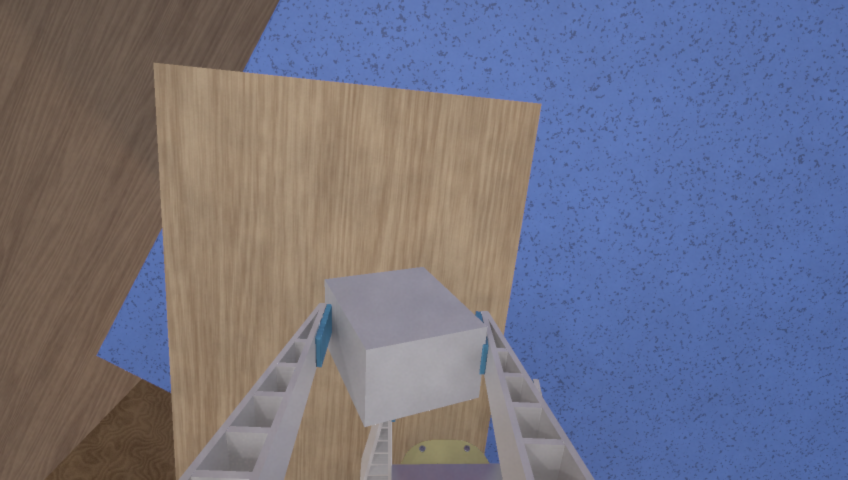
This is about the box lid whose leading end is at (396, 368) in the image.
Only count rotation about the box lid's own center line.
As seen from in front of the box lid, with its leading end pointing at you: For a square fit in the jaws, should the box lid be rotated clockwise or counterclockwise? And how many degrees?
24 degrees counterclockwise

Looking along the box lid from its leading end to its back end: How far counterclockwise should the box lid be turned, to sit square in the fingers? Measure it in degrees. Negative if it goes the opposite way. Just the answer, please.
+24

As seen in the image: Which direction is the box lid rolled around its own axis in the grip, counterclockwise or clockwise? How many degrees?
24 degrees counterclockwise

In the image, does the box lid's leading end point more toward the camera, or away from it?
away

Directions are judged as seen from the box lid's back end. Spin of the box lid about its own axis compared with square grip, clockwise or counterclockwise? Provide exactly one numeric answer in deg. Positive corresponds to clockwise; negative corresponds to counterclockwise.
-24
